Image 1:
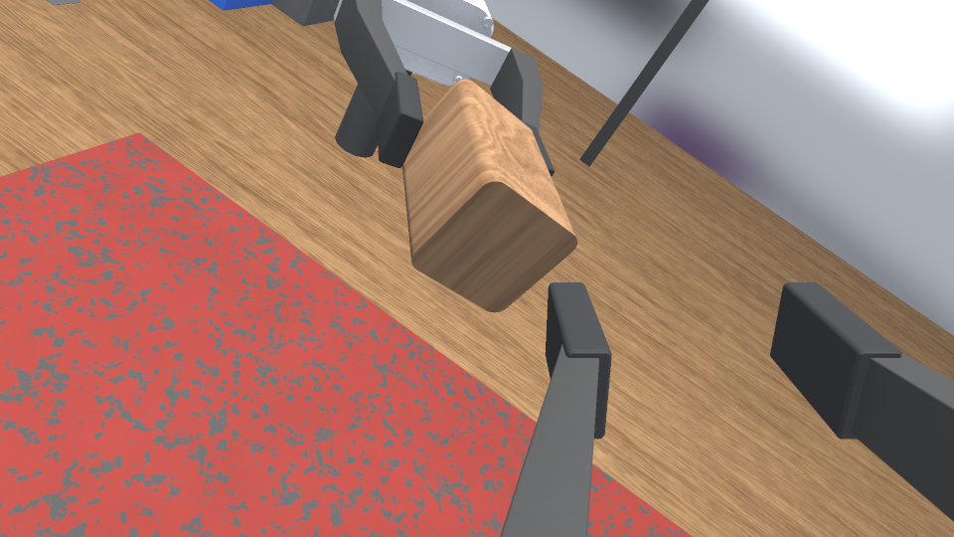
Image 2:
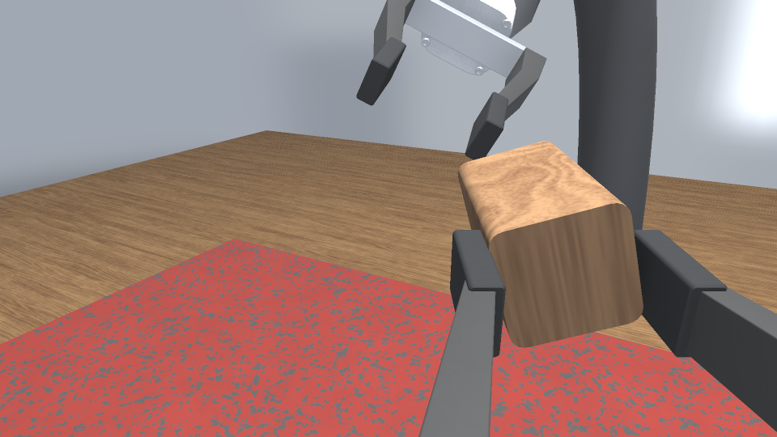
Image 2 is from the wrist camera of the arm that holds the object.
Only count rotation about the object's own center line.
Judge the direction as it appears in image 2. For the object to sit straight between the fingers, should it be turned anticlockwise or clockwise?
Clockwise
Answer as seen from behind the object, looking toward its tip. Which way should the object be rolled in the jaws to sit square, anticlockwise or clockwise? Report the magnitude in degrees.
Clockwise, 16°
